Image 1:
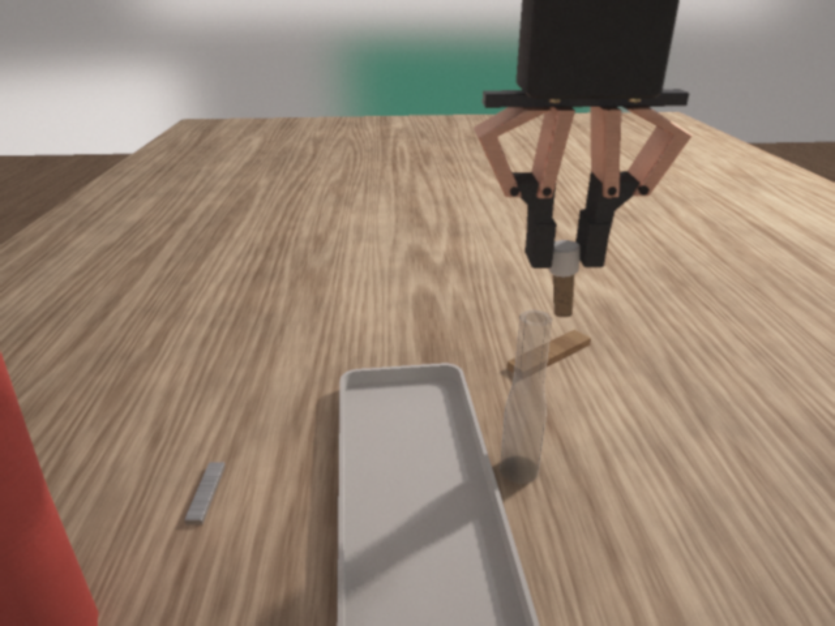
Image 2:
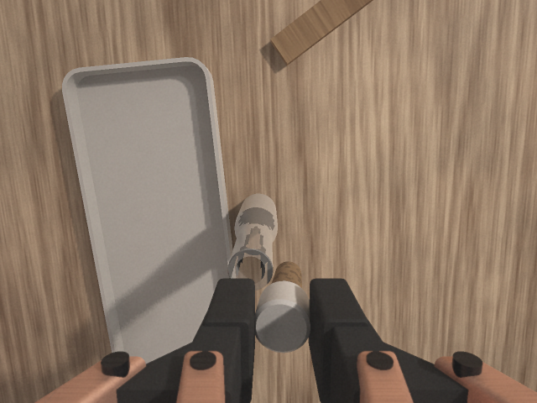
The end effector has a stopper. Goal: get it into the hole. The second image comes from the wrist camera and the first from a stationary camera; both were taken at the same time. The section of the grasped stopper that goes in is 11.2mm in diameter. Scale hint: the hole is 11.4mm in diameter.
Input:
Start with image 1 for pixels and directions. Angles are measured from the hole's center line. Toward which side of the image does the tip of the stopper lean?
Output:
Right

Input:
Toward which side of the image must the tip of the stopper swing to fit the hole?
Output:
Left
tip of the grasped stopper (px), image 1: (563, 313)
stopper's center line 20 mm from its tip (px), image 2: (285, 296)
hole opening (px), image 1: (535, 317)
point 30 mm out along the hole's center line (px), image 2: (245, 307)
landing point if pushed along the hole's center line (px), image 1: (562, 317)
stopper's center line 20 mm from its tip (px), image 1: (563, 280)

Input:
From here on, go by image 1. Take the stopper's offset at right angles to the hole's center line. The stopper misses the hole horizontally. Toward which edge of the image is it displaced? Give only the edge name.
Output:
right

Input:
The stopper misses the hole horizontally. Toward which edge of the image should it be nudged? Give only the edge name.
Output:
left
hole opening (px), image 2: (250, 270)
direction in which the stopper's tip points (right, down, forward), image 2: [0.10, -0.16, 0.98]
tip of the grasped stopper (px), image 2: (288, 274)
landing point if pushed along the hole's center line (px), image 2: (287, 271)
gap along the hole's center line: 2.6 mm

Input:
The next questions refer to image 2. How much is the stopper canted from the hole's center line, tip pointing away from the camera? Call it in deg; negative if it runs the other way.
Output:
1

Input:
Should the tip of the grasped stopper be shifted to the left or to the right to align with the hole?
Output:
left

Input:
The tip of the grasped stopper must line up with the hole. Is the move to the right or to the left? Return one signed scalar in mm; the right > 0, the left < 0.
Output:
-14.5
